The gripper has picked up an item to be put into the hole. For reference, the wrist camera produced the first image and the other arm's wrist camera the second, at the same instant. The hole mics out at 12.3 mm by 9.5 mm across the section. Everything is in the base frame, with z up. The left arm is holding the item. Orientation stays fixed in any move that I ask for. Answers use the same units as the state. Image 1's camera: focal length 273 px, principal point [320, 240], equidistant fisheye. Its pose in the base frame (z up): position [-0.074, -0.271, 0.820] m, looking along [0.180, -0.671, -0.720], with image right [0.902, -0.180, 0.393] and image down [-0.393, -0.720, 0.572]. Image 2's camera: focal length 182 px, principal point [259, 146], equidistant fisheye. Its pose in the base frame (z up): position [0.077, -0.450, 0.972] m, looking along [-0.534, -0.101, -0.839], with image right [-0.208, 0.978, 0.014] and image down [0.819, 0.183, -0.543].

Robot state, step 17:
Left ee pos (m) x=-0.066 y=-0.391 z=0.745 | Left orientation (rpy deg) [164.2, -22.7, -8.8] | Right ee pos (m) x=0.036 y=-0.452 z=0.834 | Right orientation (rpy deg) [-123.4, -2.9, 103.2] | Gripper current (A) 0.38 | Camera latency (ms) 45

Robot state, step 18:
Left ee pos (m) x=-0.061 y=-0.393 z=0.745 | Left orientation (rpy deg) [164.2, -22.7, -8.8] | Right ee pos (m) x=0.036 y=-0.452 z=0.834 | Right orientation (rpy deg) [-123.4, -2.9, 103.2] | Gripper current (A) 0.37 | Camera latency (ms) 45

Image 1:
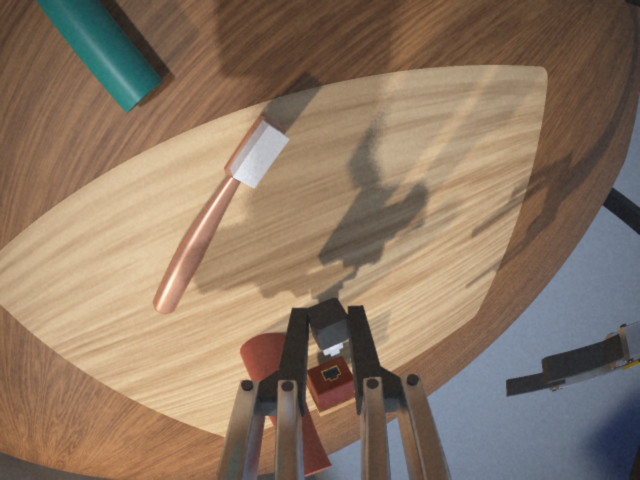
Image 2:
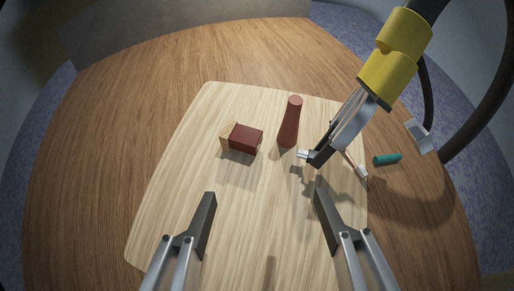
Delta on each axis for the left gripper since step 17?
x=0.005 y=-0.002 z=0.000
